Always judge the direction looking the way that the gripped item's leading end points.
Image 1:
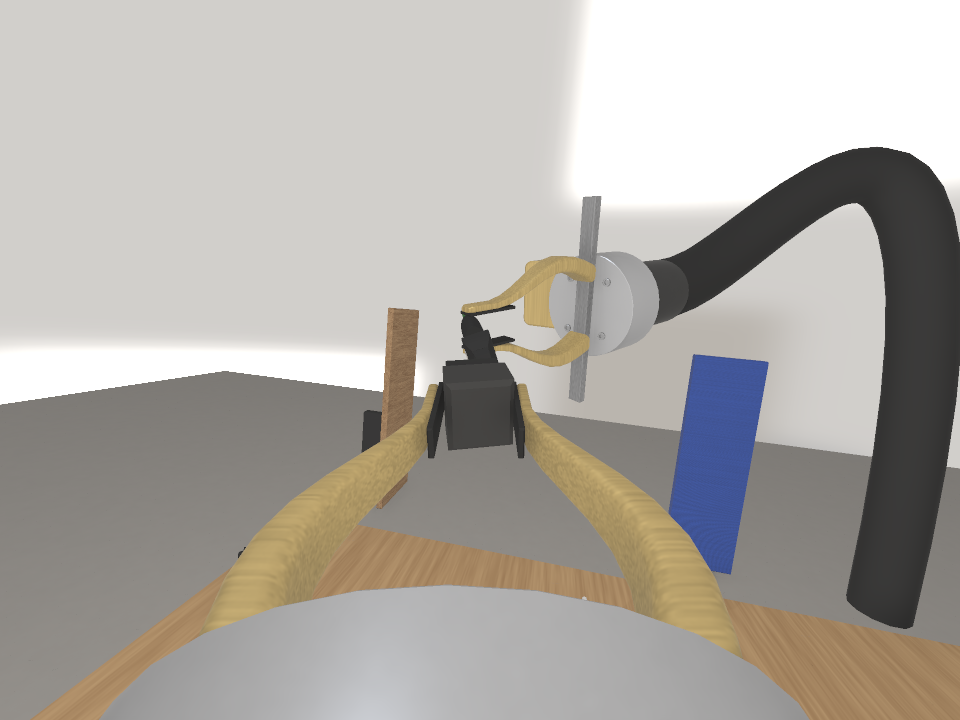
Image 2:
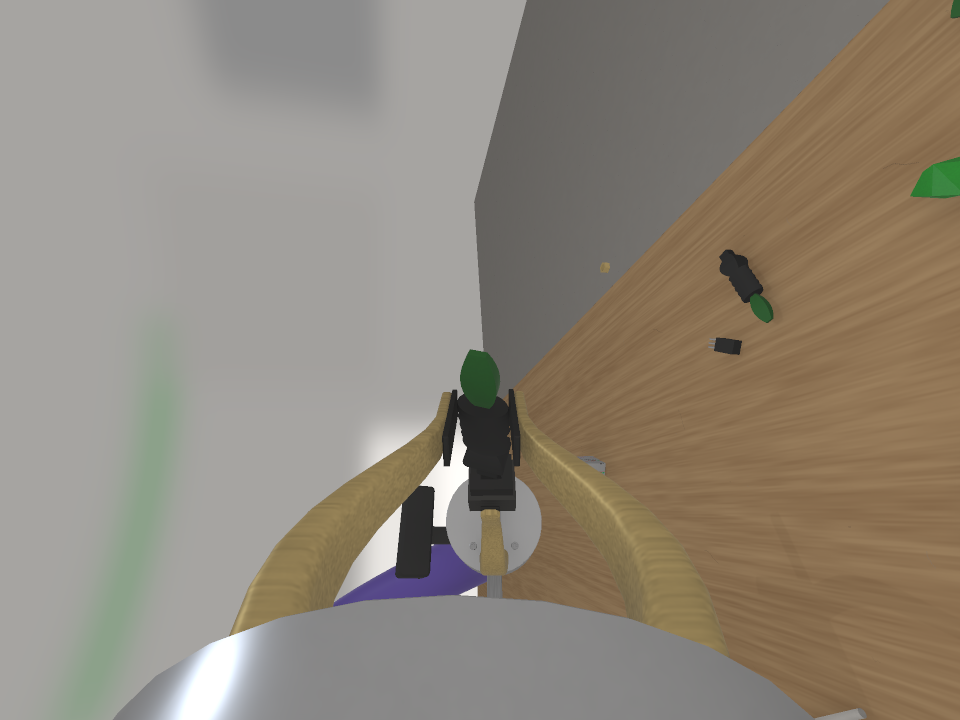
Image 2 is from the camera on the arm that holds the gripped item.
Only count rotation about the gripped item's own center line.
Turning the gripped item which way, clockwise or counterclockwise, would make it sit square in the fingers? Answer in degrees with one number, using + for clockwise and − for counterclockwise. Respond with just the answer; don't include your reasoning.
-16
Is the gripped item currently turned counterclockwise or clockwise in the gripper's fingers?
clockwise
